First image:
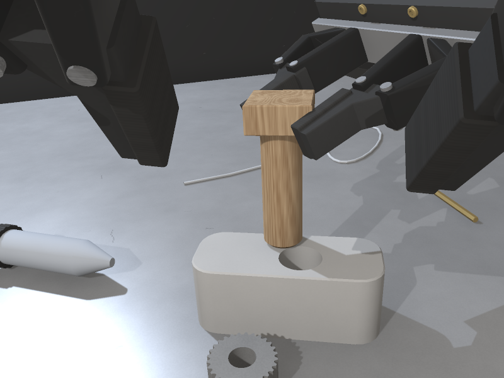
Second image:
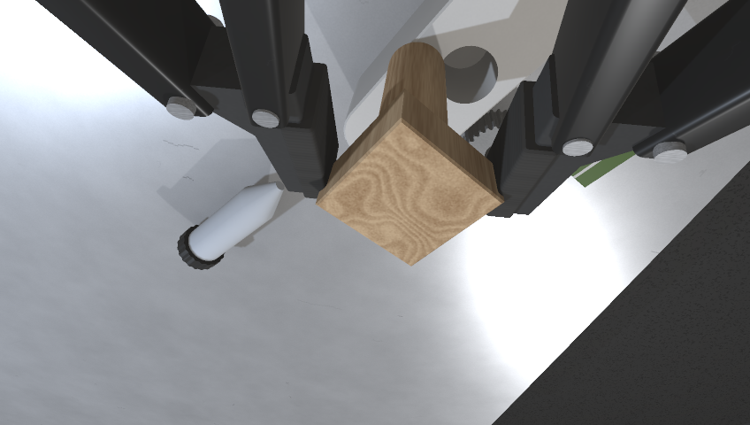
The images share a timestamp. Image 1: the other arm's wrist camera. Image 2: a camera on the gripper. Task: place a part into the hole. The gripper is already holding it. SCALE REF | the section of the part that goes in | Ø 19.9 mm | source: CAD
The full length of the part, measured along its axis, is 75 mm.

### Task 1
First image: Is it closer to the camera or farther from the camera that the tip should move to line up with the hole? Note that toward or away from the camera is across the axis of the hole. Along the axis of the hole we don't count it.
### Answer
closer

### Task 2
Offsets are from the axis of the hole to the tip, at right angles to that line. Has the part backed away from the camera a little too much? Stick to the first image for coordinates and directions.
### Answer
Yes

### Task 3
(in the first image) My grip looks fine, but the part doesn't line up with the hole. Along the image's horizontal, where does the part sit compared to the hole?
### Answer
To the left of it.

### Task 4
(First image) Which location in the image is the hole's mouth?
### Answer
(300, 257)

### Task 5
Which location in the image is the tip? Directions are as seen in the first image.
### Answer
(283, 240)

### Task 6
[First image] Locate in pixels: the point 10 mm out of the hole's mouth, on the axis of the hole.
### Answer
(300, 240)

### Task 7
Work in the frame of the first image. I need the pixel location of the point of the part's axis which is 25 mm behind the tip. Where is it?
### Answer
(282, 196)

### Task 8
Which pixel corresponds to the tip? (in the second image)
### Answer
(416, 68)

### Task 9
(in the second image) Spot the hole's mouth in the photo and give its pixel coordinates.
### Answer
(467, 76)

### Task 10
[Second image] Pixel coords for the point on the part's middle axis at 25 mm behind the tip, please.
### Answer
(414, 100)

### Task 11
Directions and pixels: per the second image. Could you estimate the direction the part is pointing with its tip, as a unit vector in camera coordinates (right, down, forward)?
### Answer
[0.10, -0.66, 0.74]

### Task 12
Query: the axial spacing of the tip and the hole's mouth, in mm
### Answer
0.2

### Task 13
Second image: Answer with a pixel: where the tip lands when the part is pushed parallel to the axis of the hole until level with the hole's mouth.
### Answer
(416, 68)

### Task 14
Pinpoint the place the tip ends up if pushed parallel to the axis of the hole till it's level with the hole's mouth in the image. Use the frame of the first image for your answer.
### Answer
(283, 240)
